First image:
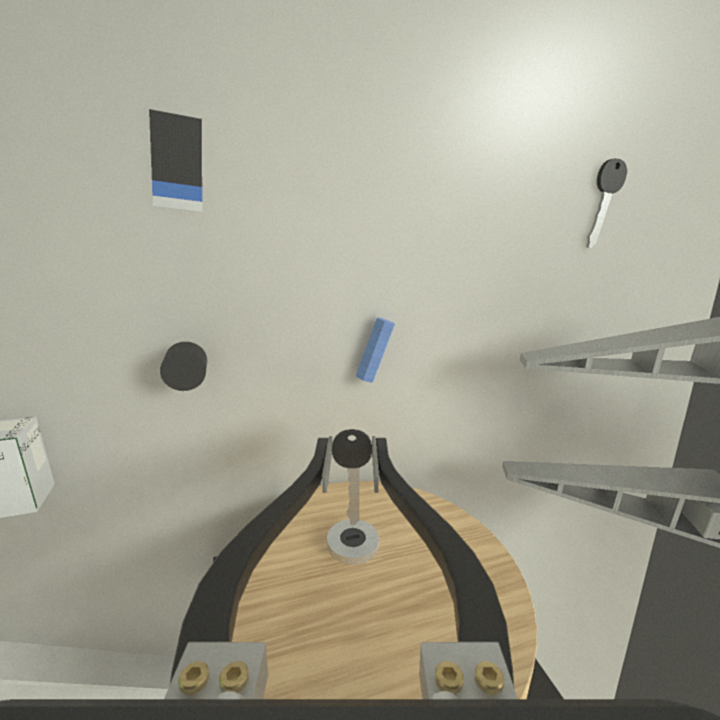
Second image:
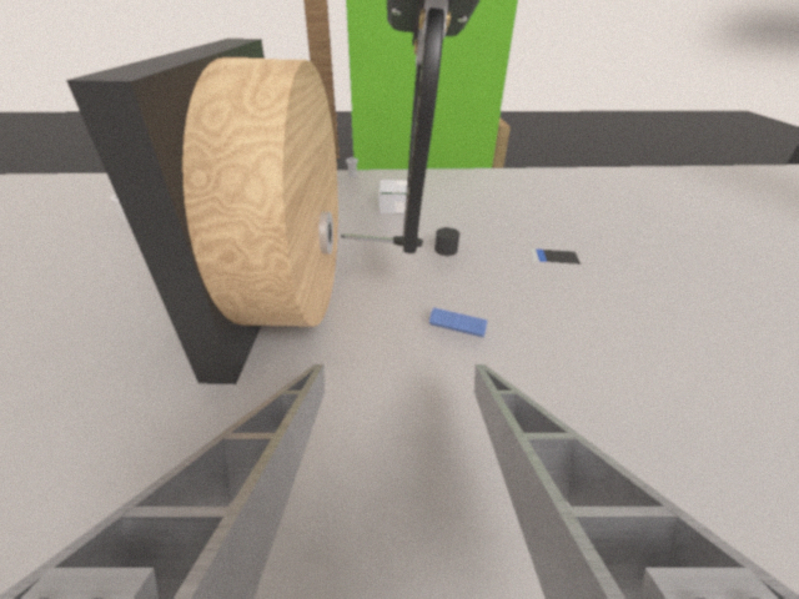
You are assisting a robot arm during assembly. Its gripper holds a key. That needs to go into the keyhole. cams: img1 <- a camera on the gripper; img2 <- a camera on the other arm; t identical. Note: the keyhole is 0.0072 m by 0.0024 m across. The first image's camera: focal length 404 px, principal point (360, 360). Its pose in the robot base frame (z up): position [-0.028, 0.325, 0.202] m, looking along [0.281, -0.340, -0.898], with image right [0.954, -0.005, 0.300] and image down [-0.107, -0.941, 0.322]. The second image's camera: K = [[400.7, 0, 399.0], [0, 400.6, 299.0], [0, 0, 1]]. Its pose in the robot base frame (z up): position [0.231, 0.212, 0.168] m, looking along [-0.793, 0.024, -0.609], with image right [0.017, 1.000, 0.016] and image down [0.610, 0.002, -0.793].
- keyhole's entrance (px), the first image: (353, 537)
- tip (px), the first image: (352, 524)
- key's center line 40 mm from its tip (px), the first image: (352, 449)
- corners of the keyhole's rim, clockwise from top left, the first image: (345, 536), (359, 534), (360, 537), (346, 540)
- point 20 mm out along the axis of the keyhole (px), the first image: (353, 503)
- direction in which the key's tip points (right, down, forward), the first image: [0.00, 0.96, 0.27]
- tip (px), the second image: (340, 235)
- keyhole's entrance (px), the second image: (329, 233)
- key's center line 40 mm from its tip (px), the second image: (407, 241)
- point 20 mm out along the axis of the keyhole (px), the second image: (363, 233)
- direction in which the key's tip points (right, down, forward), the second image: [-1.00, -0.08, -0.05]
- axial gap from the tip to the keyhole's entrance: 6.5 mm
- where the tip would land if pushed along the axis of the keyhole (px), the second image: (330, 235)
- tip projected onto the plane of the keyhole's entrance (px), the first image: (352, 534)

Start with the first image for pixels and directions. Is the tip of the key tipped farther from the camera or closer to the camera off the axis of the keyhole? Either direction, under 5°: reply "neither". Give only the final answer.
neither

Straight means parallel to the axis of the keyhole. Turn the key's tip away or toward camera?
away

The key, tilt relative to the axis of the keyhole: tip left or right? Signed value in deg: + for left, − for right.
-1

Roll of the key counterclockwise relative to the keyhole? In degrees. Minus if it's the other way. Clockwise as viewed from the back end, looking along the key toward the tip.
-18

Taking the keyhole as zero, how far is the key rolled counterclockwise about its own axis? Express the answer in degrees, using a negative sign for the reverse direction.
-18

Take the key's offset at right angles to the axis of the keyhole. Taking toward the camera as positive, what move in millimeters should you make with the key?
1.6 mm

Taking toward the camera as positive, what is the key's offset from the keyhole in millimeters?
-1.6 mm

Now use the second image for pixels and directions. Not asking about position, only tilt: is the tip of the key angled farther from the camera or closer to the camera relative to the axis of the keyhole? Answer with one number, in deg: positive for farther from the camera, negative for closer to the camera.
-2
